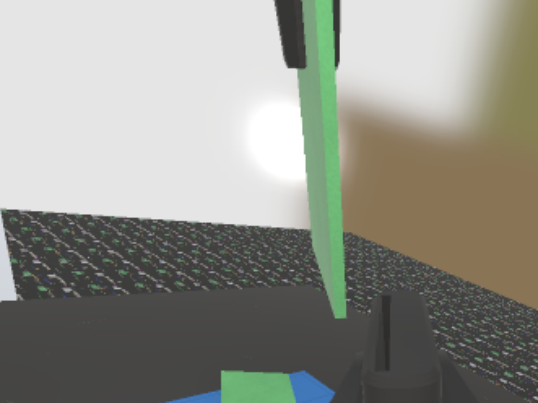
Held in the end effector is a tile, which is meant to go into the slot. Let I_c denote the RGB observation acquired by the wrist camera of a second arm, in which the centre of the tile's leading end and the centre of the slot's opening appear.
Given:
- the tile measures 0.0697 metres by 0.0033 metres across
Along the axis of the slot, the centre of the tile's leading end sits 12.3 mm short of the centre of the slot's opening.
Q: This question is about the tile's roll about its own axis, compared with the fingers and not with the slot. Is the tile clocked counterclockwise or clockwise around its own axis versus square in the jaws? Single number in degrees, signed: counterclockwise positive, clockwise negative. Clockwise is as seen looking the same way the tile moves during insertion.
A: 0
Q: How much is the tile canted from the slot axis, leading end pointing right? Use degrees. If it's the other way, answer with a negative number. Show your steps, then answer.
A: Leading end at (326, 275)
50 mm back along its center line: (314, 103)
If it were straight, that would be at (306, 104)
The difference has a component of 8.8 px right
At about 3.53 px/mm, that's 8.8 / 3.53 = 2.5 mm
Its rear end leans asin(2.5 / 50) = 3° that way, so its leading end points left
Answer: -3
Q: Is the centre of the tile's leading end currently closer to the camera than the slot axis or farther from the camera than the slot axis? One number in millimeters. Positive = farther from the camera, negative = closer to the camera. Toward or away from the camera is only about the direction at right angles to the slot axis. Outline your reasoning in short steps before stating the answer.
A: Leading end at (326, 275), slot at (384, 324)
Gap along the axis ≈ 12.3 mm
Pushed straight in, it lands at (330, 310)
Its miss has a component of 18.2 px farther from the camera
Scale that way ≈ 0.93 px/mm
Offset = 18.2 / 0.93 = 19.6 mm
Answer: 19.6
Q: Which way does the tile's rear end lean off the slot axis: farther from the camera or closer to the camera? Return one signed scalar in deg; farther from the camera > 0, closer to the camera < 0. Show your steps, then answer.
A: If it were straight, the tile would be seen about 77° from end-on
It's seen about 70° from end-on
Its rear end leans 77 - 70 = 7° closer to the camera, so its leading end points farther from the camera
Answer: -7
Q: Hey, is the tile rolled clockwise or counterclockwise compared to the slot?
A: counterclockwise
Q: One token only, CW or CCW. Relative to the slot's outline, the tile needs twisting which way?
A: CW
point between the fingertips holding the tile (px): (311, 69)
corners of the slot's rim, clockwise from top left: (381, 295), (390, 294), (388, 370), (374, 371)
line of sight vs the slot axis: 70°
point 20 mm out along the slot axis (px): (380, 262)
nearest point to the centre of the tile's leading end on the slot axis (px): (382, 287)
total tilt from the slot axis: 7°
